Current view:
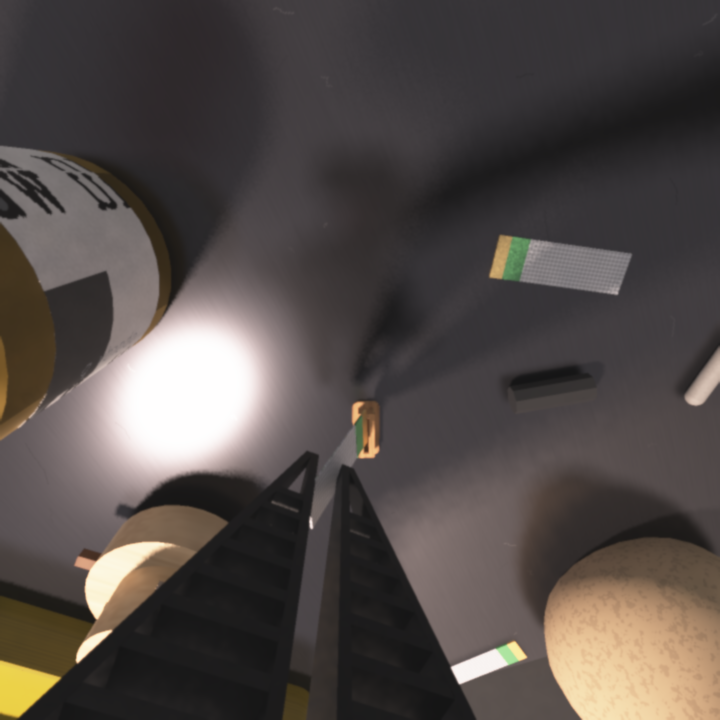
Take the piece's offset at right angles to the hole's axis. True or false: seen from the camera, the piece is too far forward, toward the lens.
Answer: True
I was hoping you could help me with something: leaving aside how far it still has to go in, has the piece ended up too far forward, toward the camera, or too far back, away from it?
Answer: forward
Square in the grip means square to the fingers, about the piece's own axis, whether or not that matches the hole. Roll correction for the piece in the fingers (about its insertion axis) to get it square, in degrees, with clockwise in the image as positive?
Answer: 27.0°
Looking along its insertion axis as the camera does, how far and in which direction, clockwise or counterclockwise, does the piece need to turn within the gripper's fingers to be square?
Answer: It needs to turn 27.0° clockwise in the fingers.
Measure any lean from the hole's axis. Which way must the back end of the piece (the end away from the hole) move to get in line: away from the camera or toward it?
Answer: Toward it
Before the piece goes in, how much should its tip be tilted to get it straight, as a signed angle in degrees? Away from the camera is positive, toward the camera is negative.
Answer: +2.8°
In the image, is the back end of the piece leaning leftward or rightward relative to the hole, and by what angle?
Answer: Leftward, 21.6°
